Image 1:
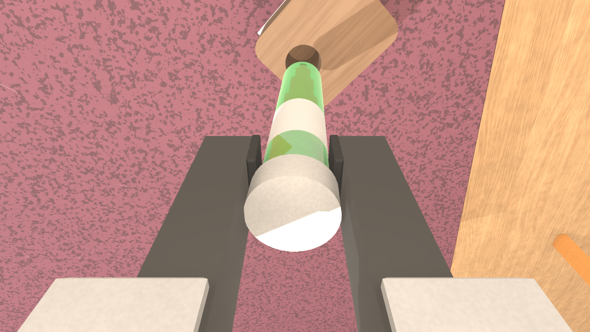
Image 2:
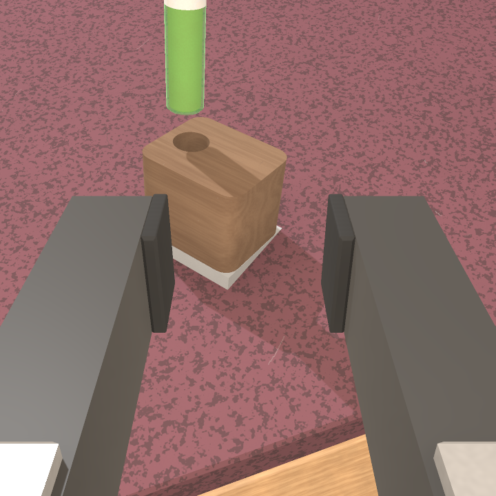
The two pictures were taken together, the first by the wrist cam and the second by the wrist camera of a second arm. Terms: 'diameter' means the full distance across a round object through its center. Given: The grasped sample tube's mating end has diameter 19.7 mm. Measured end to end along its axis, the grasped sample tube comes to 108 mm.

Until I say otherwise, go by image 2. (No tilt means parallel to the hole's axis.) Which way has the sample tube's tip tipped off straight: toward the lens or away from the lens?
Toward the lens, by 2°.
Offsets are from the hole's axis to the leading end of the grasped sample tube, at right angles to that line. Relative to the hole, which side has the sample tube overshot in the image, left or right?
Left
